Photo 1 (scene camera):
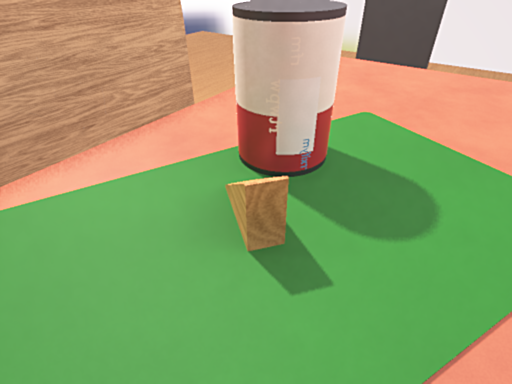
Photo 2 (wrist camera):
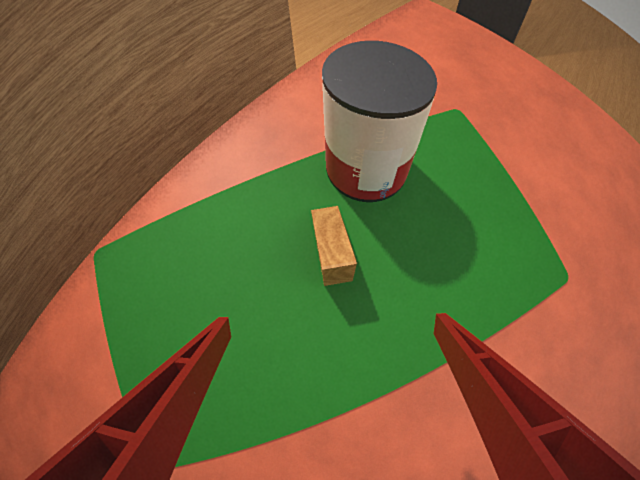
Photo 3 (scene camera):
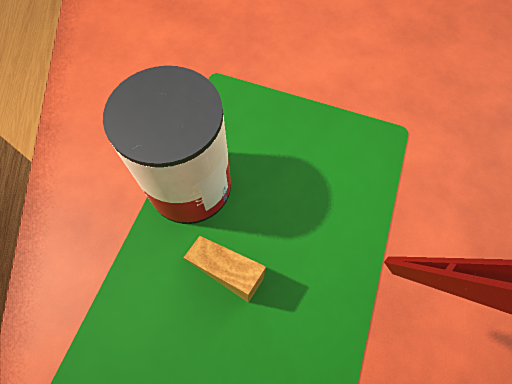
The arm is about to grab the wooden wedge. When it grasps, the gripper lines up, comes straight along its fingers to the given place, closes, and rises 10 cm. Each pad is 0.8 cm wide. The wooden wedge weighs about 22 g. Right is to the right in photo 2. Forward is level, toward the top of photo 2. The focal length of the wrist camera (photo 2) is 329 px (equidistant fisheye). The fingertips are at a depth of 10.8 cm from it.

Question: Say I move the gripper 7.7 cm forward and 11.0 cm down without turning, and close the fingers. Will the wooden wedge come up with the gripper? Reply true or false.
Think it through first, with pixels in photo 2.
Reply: Open fingertips: (283, 237) and (380, 235)
Their height above the table: 2.6 cm
Way in: clear.
The fingers overlap it by 1.6 cm from their tips.
Width at the pads: 2.4 cm
Once gripped, the pads press on it head-on.
Weight: about 22 g
Center of mass: (333, 249)
The pads can hold that.
Answer: true

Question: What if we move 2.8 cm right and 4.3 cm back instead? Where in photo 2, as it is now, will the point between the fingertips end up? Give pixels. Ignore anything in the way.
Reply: (415, 448)

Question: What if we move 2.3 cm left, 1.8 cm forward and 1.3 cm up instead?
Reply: (260, 265)
